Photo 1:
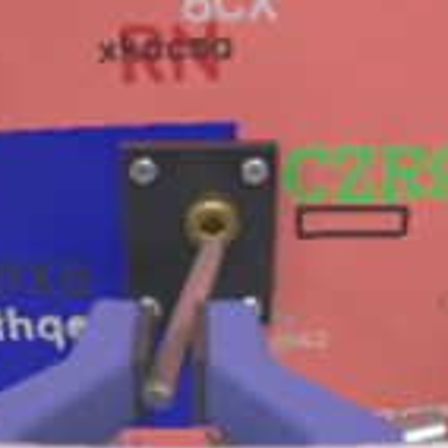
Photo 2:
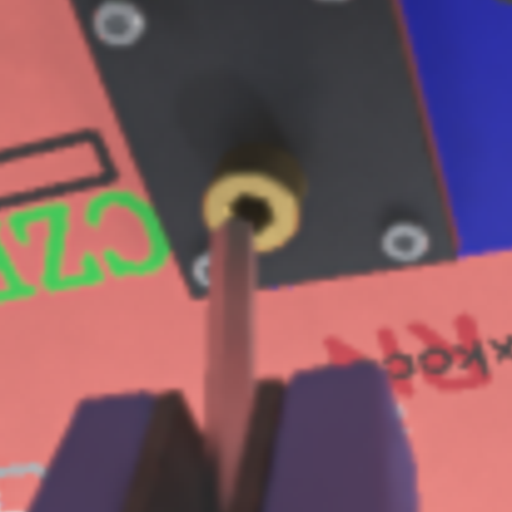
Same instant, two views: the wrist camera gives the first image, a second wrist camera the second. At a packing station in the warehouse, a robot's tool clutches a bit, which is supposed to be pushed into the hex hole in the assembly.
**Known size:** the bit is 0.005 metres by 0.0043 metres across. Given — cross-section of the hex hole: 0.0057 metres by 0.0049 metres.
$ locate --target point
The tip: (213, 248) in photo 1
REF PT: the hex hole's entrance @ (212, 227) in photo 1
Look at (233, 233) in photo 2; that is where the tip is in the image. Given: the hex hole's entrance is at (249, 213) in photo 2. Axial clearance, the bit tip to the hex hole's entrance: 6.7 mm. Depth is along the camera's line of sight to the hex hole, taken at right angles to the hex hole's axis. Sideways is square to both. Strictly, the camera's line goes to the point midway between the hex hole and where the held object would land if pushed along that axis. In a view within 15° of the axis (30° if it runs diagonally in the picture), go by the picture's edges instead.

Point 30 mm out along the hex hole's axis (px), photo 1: (215, 292)
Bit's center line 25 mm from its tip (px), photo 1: (191, 306)
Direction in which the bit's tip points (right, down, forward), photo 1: [0.18, -0.46, 0.87]
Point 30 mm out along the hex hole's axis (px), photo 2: (197, 391)
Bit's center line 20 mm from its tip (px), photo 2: (231, 345)
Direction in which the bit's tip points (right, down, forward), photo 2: [-0.18, -0.61, 0.77]
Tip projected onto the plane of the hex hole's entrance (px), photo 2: (244, 200)
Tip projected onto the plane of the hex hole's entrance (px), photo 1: (213, 235)

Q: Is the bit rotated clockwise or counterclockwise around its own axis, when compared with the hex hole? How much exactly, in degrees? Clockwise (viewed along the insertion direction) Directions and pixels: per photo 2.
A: Hard to tell from this view: probably between 18° clockwise and 16° counterclockwise. I'd look again from closer, or from another side.

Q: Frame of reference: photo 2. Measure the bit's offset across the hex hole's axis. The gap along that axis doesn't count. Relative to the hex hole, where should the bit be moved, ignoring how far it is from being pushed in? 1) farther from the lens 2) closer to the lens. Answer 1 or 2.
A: 1

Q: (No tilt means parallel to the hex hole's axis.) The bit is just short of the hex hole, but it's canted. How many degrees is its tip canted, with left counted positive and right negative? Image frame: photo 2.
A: +9°

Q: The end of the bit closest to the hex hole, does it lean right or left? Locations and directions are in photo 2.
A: It leans left.

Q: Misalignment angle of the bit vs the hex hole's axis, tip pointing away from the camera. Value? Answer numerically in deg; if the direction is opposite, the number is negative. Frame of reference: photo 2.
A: 6

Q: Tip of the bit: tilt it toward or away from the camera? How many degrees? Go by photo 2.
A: Toward, 6°
